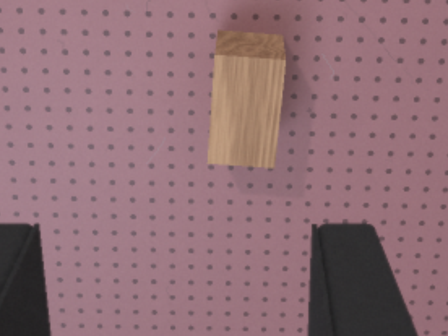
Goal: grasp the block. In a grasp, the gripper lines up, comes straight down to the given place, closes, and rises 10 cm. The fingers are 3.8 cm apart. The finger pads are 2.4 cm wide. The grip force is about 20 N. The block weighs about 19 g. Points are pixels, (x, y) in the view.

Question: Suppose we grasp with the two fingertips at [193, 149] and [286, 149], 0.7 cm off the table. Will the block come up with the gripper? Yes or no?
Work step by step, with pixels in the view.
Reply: Way in: clear.
The fingers overlap it by 2.1 cm from their tips.
Width at the pads: 2.5 cm
Once gripped, the pads press on it head-on.
Weight: about 19 g
Center of mass: [245, 98], 2.0 cm horizontally from the middle of where it's gripped
The pads can hold that.
Answer: Yes
